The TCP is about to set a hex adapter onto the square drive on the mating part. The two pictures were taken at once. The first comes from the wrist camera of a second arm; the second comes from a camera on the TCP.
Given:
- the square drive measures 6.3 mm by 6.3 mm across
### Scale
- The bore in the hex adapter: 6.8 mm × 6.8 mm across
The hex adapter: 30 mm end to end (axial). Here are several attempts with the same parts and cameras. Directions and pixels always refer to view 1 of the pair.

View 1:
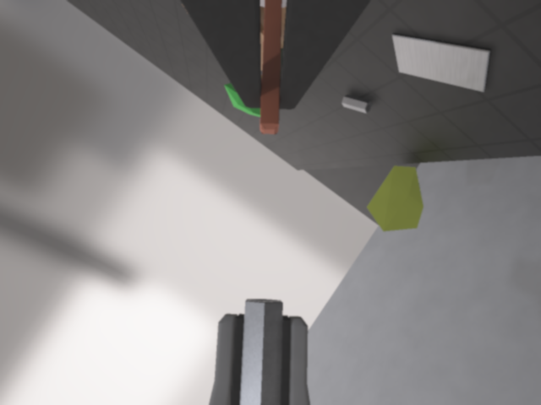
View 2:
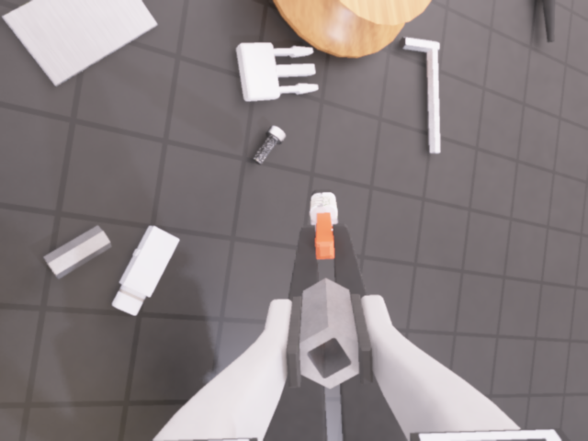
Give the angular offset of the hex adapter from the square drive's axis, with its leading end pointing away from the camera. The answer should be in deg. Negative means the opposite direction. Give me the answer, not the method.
0.0
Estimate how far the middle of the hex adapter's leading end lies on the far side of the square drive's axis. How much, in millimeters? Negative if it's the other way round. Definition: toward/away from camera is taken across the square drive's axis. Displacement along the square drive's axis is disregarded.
+2
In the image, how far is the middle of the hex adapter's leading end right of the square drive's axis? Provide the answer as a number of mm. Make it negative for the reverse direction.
0
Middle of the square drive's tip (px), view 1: (269, 131)
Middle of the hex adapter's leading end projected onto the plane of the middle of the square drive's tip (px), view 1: (269, 134)

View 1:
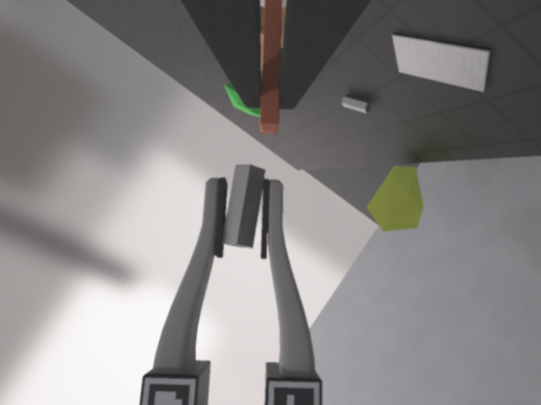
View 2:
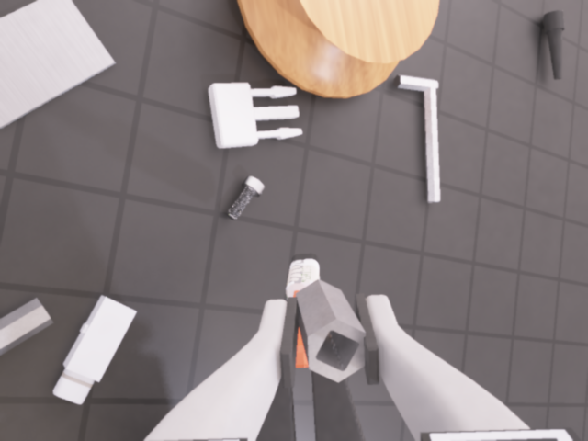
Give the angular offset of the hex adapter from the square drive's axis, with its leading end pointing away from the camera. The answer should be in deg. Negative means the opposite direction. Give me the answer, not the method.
-0.6
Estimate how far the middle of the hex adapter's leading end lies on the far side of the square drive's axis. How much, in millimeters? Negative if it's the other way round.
+18
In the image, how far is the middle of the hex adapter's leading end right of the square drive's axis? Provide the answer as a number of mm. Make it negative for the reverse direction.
-6
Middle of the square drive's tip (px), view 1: (269, 131)
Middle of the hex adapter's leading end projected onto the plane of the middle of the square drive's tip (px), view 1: (251, 150)

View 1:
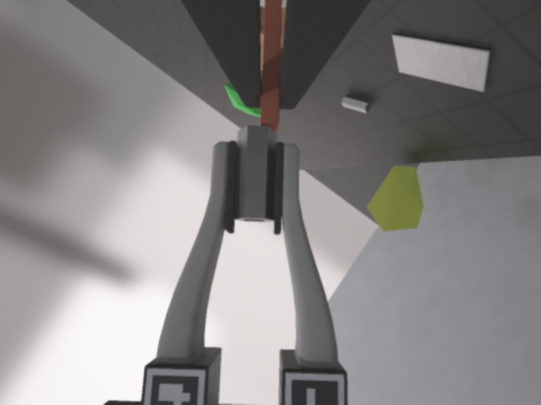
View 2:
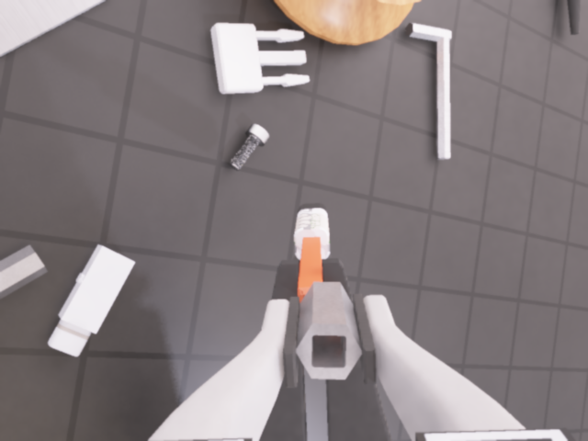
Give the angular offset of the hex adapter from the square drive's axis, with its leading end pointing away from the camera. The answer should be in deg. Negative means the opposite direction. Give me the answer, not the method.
-3.3
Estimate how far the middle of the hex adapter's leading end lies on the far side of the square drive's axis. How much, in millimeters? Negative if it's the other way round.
-1
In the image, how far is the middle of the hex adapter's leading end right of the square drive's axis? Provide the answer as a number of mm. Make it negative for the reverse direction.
-4
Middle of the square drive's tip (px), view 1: (269, 131)
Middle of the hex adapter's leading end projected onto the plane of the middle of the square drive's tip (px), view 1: (257, 130)

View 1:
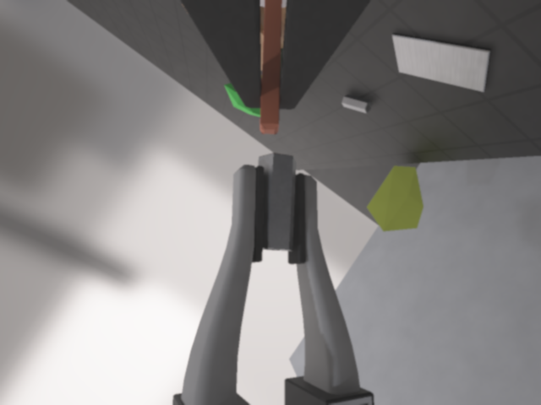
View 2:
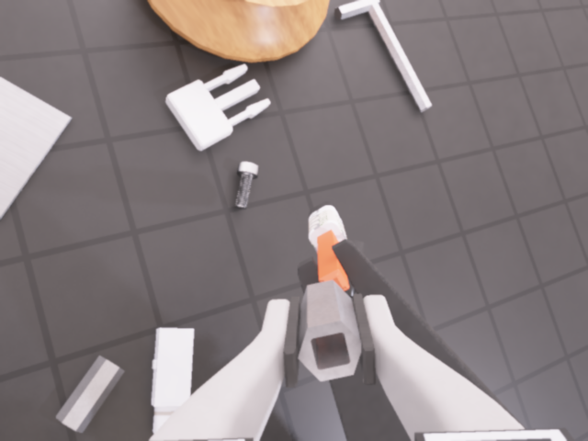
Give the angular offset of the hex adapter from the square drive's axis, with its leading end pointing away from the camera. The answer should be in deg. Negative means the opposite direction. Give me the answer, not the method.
-1.4
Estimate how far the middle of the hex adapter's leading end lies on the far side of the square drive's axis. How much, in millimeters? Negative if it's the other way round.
0
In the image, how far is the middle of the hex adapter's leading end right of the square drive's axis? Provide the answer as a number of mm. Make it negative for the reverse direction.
+3
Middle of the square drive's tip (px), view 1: (269, 131)
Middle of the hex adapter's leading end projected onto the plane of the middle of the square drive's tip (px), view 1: (278, 131)

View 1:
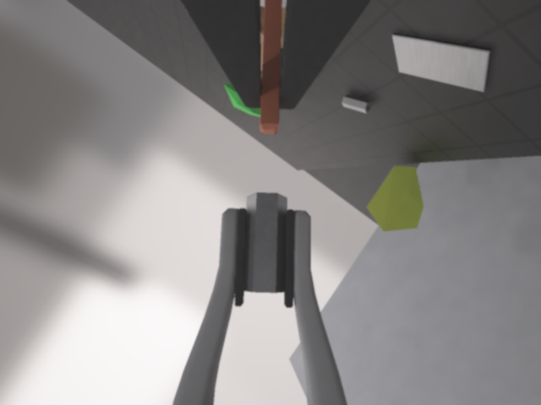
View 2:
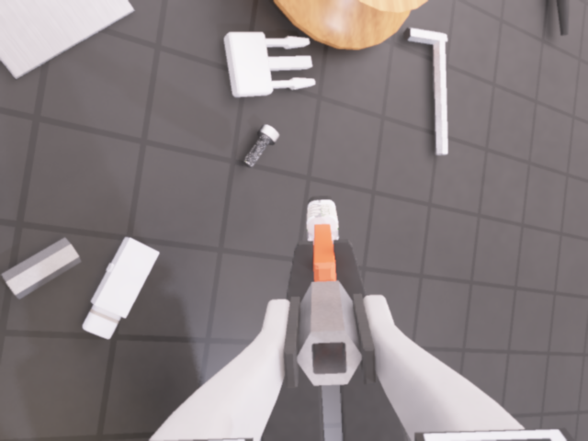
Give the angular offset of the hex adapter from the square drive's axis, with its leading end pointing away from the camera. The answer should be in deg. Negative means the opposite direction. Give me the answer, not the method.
0.0
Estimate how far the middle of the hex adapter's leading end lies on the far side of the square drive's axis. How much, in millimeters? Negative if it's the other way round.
0
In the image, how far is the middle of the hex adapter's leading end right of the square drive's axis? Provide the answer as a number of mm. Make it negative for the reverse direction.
0
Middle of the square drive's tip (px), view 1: (269, 131)
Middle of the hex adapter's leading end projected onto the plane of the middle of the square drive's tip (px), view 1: (269, 131)
